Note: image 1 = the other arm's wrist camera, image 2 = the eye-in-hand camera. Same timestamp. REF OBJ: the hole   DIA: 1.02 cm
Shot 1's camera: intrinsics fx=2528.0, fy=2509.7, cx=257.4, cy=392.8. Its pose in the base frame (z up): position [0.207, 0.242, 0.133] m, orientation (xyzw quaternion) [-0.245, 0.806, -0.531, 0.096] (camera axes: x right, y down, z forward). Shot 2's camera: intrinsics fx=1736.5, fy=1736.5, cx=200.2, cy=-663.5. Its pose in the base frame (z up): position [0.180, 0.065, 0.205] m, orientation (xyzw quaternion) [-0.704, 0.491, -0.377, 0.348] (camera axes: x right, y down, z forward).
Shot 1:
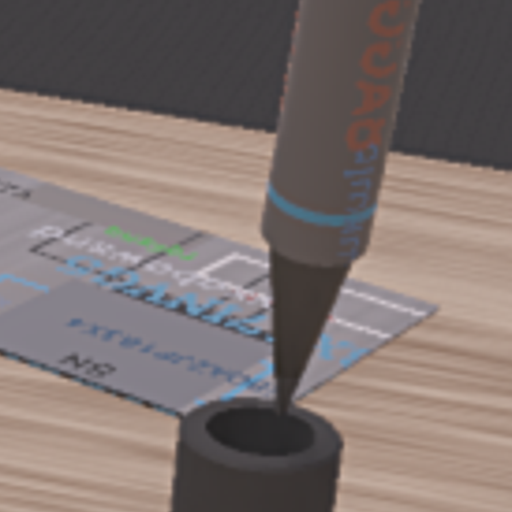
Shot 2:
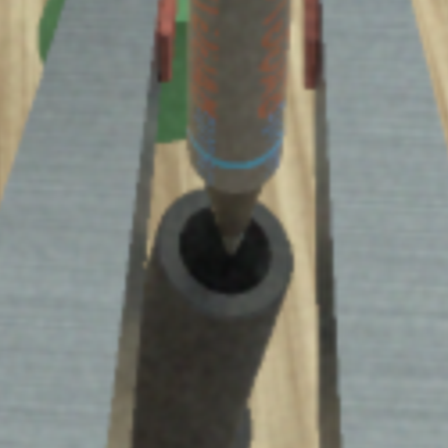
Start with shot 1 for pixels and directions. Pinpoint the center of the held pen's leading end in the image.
(280, 412)
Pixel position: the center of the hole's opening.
(261, 431)
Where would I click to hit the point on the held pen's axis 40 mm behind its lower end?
(355, 24)
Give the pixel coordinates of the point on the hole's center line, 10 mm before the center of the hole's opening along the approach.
(273, 331)
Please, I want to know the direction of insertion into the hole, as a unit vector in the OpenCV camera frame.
[-0.11, 0.90, 0.42]
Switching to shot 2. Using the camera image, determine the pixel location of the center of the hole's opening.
(225, 249)
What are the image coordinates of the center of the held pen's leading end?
(231, 250)
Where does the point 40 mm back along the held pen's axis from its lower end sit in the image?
(239, 20)
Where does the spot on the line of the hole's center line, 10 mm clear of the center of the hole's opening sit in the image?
(244, 190)
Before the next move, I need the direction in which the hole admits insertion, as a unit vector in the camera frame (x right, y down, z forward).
[-0.19, 0.86, 0.47]
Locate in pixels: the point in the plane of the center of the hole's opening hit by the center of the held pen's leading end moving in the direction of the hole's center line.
(227, 262)
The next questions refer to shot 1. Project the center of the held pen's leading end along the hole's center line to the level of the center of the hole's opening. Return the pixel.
(278, 433)
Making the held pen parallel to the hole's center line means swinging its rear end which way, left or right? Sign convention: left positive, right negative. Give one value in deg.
3
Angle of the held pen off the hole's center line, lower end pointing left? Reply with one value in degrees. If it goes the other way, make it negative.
3
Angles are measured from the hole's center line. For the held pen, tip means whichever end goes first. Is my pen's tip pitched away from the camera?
Yes.
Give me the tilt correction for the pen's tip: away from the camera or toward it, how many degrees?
Toward the camera, 11°
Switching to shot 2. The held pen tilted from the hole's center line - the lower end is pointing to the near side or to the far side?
far side
